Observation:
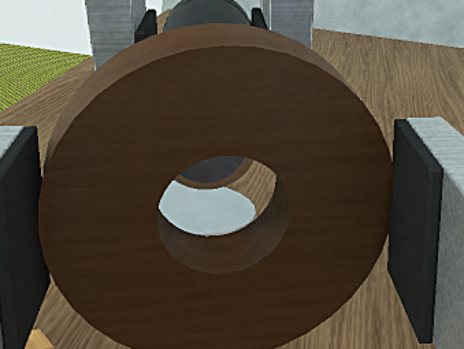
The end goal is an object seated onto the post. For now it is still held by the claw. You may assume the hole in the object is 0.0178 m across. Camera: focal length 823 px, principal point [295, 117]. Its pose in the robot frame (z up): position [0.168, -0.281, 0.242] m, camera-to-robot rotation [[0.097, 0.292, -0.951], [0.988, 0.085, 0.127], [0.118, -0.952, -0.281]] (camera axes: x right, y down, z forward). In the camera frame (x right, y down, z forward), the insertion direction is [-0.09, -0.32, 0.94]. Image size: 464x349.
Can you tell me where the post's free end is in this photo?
[205, 145]
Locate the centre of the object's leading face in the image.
[215, 182]
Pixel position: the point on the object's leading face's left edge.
[43, 191]
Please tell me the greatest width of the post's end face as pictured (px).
82 px
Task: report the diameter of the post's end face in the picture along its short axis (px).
76 px
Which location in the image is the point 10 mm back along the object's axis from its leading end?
[224, 216]
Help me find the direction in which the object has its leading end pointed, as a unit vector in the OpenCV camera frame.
[-0.21, -0.38, 0.90]
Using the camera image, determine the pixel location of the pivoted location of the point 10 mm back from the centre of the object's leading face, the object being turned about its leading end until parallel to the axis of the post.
[215, 211]
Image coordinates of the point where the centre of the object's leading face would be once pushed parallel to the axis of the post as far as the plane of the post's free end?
[215, 159]
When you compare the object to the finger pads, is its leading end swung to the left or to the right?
Left
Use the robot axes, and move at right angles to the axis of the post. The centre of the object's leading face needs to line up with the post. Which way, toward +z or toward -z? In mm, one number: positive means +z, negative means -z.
2.2
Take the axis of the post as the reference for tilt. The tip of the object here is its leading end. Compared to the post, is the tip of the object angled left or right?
Left.
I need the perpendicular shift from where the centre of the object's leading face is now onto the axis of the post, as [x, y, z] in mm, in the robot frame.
[0.1, -1.6, 2.2]
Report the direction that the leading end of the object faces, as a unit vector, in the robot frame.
[-0.99, -0.13, 0.09]
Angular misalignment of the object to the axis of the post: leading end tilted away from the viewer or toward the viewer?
Toward
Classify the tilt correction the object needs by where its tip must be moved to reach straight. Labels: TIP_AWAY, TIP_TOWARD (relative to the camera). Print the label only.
TIP_AWAY
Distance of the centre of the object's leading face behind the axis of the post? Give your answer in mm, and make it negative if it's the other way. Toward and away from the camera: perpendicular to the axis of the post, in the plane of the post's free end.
2.3
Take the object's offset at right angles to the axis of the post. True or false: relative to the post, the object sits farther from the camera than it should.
True
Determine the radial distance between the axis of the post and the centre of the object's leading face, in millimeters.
2.7 mm
